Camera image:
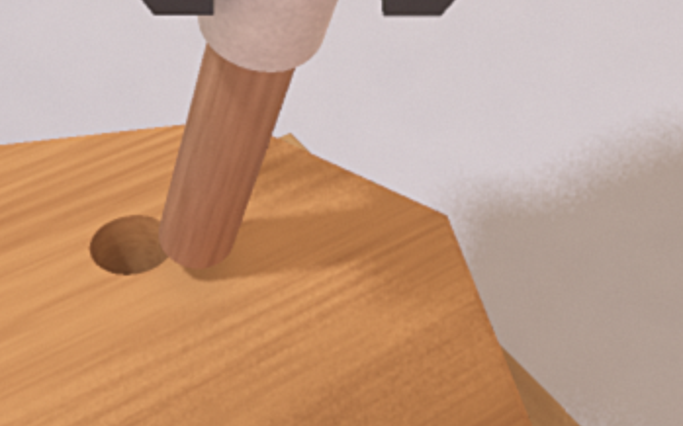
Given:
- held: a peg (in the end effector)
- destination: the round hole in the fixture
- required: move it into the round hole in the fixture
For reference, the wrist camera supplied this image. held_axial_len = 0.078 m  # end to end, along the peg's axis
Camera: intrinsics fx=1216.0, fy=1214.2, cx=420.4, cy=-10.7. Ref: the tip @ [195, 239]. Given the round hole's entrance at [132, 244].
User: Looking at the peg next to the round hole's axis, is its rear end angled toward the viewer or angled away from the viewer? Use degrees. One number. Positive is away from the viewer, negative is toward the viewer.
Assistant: -16

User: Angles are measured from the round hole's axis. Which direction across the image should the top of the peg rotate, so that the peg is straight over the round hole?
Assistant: Left

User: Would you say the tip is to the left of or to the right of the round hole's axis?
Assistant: right

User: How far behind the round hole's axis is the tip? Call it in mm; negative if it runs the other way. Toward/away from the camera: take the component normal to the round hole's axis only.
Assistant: -4.2
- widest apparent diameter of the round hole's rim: 85 px
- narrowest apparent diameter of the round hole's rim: 59 px
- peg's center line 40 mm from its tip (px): [250, 58]
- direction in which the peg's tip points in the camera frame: [-0.28, 0.64, 0.71]
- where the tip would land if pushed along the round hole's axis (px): [196, 260]
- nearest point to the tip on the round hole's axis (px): [130, 222]
